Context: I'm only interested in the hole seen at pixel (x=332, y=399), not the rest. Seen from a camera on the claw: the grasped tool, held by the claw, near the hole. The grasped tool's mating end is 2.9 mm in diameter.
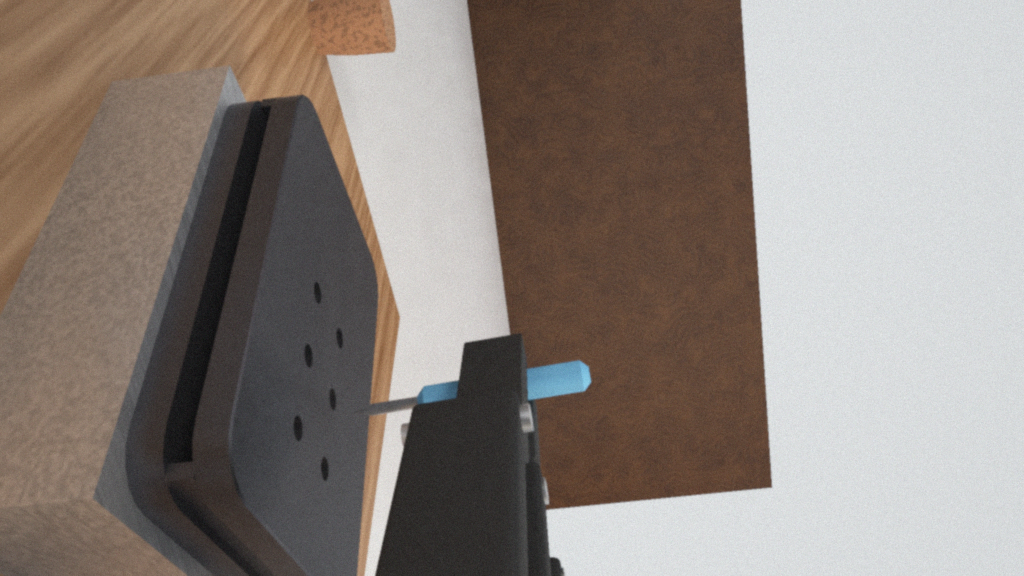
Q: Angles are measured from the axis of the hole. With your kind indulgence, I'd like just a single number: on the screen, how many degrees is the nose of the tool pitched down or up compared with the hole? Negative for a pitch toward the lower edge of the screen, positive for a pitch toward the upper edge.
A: -3.0°
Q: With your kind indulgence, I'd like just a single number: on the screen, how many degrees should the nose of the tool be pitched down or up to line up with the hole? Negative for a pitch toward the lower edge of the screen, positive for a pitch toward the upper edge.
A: +3.0°
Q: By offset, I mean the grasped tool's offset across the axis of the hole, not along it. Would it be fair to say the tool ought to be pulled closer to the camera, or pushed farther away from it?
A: pulled
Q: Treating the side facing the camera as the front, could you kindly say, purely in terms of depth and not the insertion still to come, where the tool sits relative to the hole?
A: Behind it
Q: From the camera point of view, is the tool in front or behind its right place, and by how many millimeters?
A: Behind, 7.1 mm
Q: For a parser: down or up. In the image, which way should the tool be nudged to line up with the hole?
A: up
